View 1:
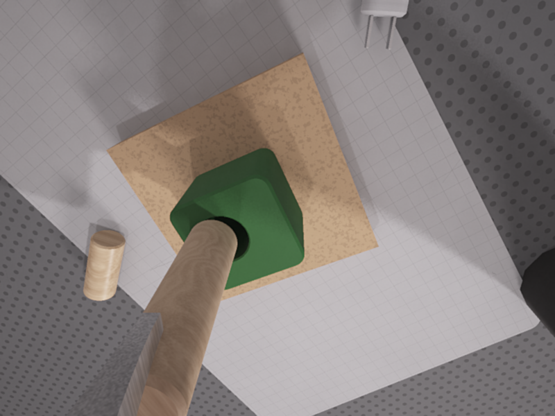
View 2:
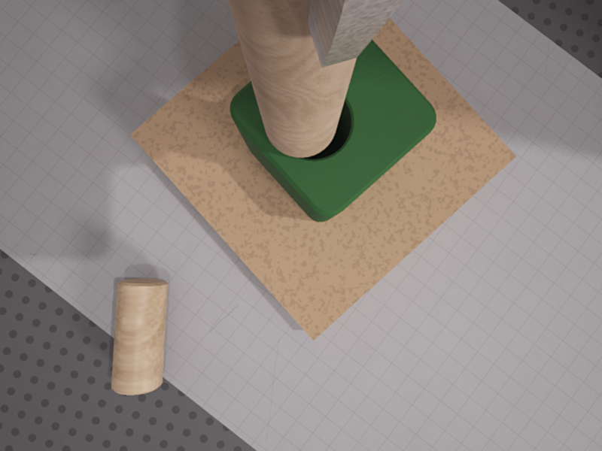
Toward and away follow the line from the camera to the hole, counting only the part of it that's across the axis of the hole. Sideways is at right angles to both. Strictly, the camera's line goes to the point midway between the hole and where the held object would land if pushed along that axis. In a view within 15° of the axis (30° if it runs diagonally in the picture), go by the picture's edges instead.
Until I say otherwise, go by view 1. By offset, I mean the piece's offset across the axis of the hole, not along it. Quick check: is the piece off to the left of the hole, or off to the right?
It's off to the left.

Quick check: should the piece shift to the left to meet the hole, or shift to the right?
It should shift to the right.

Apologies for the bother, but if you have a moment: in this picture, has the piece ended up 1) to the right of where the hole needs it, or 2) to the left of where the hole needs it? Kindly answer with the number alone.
2

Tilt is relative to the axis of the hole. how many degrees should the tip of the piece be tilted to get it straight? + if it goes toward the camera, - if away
+2°

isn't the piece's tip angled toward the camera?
no
